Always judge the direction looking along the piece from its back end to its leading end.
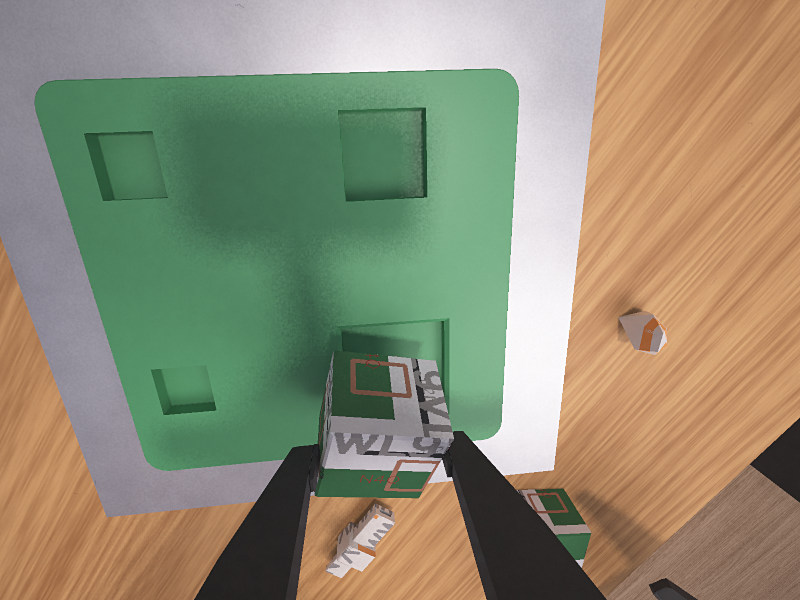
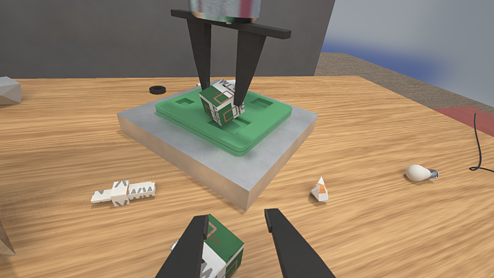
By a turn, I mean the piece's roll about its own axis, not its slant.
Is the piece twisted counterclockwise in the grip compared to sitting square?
No
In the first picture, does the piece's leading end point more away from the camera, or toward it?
Away
